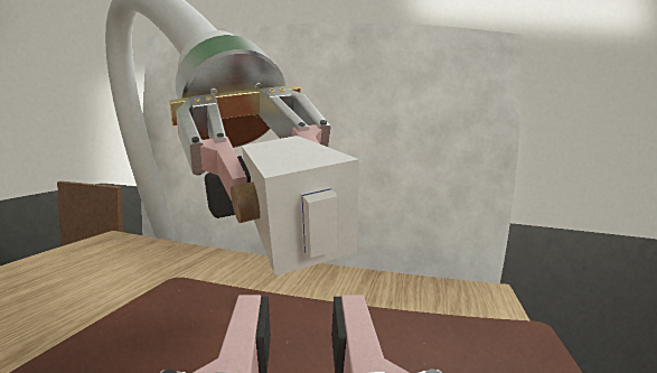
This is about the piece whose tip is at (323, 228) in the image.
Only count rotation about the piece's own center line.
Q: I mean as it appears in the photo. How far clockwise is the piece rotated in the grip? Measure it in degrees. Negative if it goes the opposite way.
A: -2.3
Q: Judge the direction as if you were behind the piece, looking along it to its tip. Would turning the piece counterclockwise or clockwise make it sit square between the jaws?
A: Counterclockwise
